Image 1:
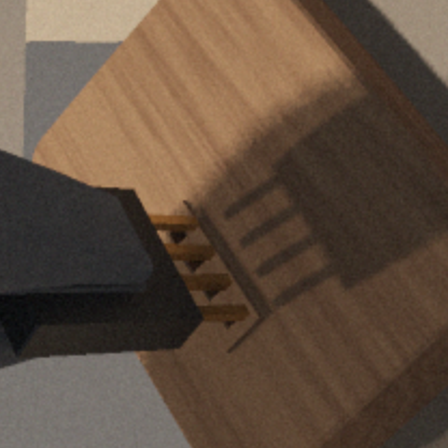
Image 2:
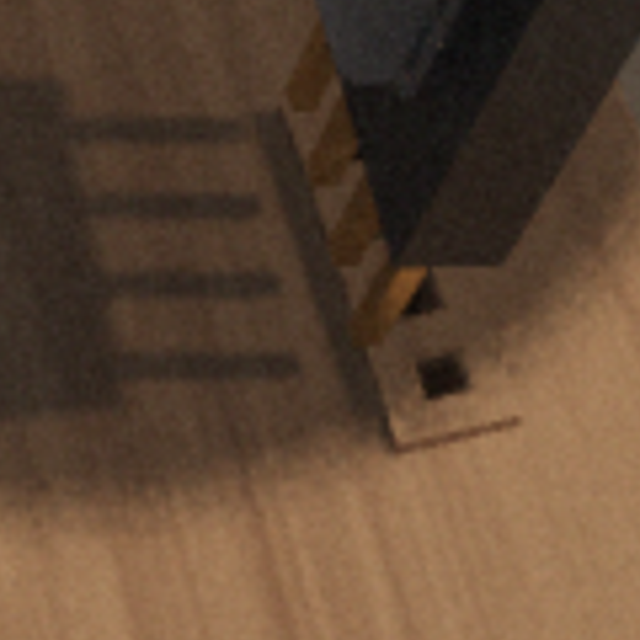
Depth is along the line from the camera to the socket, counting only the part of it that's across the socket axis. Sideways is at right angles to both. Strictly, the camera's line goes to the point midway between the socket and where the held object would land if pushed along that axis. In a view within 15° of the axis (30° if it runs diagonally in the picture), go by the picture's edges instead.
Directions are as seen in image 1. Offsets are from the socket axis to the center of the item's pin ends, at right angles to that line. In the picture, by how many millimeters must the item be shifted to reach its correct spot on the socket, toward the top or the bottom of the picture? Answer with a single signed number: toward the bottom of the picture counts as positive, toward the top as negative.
+1 mm
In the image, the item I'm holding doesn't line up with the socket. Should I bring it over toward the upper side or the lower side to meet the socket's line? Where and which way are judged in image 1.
lower
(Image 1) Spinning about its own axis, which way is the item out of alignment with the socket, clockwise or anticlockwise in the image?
It's out clockwise.
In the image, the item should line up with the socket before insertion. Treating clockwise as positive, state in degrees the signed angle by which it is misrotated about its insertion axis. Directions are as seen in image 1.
+4°
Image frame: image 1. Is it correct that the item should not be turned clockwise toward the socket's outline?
Yes
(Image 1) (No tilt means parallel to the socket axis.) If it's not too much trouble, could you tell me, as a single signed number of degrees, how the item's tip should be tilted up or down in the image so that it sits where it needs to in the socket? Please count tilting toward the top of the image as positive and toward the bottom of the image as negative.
-10°
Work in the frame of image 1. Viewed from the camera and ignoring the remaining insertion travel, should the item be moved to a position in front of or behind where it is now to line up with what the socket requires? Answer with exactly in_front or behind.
behind
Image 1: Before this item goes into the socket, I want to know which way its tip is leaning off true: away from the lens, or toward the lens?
Toward the lens
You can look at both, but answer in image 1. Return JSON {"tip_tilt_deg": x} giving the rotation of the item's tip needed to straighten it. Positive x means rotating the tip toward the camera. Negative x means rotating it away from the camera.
{"tip_tilt_deg": -8}
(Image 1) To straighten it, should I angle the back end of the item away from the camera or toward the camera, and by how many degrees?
Toward the camera, 8 degrees
